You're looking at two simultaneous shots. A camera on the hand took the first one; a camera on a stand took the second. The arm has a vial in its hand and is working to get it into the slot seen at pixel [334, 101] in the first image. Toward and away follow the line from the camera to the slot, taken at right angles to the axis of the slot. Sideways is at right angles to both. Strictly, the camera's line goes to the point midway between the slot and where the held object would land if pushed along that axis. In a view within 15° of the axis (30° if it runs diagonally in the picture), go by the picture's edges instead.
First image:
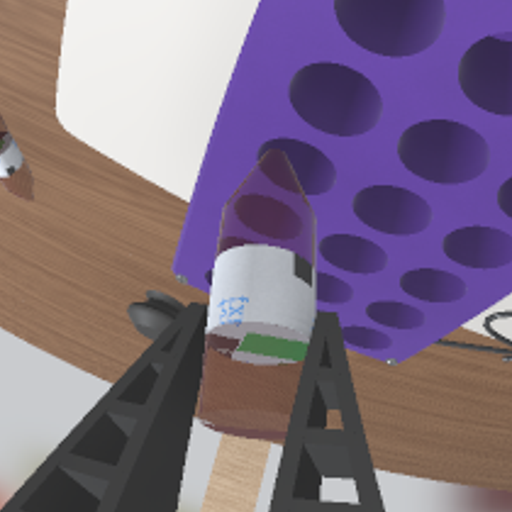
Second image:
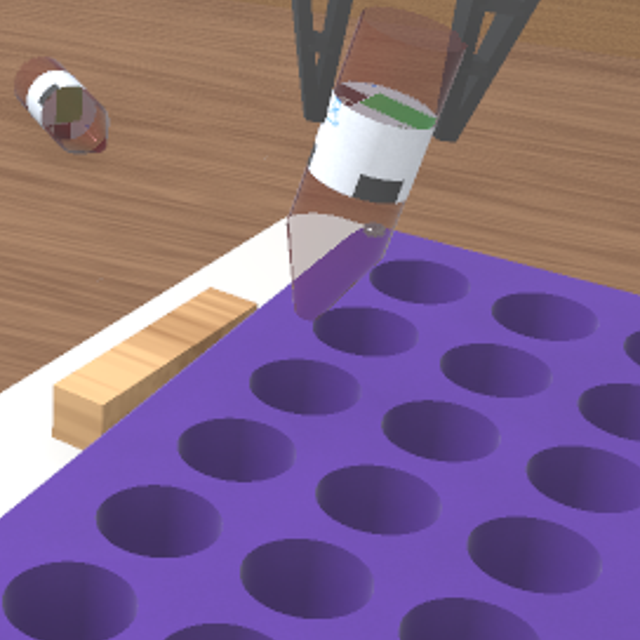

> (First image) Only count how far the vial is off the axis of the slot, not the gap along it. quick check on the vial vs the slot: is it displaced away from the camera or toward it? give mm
away from the camera, 15.5 mm
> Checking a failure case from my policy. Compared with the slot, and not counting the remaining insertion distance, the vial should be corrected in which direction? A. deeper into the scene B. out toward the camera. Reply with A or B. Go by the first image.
B
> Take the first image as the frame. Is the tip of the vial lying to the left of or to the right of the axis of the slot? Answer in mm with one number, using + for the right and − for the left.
-7.8
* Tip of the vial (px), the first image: (275, 156)
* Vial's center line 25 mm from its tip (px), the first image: (266, 245)
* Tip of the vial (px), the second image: (306, 314)
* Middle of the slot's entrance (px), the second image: (365, 330)
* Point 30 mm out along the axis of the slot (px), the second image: (380, 201)
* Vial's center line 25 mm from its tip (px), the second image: (346, 207)
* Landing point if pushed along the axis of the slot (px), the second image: (302, 352)
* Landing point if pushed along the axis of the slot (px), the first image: (287, 129)
